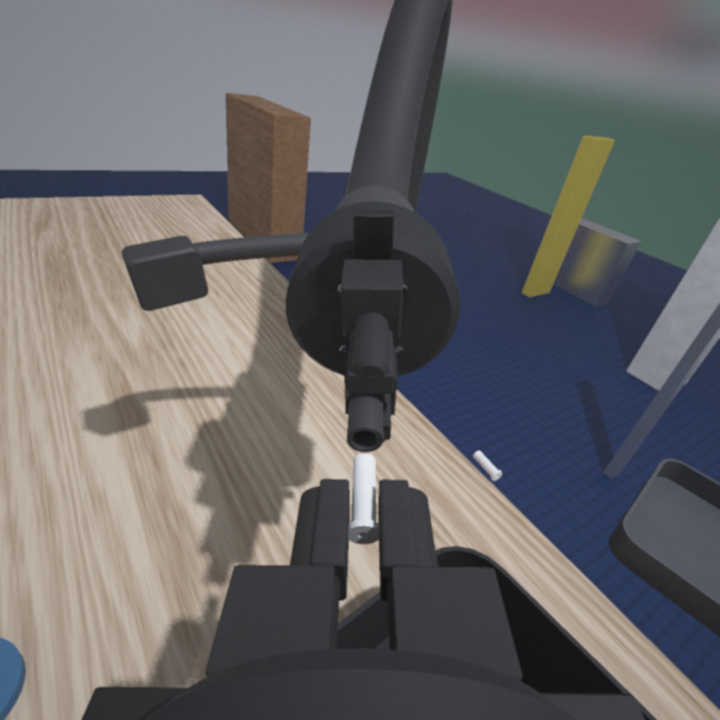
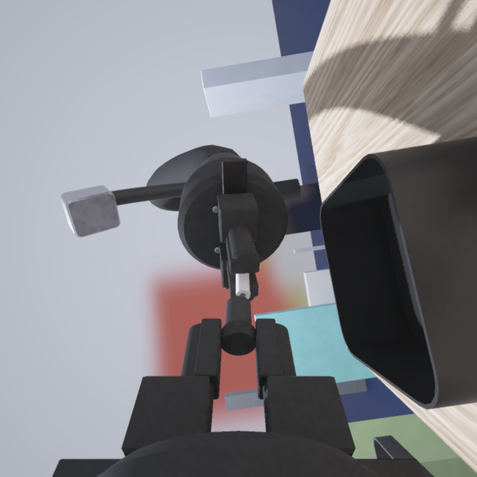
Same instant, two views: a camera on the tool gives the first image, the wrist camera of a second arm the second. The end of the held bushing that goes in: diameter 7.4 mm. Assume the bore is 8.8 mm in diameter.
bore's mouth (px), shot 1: (364, 440)
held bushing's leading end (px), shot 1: (364, 461)
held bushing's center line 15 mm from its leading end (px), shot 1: (364, 500)
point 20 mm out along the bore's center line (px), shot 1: (363, 490)
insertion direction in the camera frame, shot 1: [0.03, -0.62, 0.78]
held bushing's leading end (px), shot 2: (243, 295)
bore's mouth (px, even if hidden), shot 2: (238, 305)
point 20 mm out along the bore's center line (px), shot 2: (238, 279)
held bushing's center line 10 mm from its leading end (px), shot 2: (242, 283)
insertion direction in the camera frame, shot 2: [0.00, 0.53, -0.85]
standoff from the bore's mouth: 7 mm
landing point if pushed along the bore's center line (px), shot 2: (243, 305)
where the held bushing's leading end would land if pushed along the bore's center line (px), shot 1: (364, 445)

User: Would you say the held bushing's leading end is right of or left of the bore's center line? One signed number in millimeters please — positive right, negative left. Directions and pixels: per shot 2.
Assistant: 2

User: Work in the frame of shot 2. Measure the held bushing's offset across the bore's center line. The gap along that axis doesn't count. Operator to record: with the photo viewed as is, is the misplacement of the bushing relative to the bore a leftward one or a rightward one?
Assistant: Rightward

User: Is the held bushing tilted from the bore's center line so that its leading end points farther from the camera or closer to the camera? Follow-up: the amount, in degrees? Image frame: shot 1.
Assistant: 0°
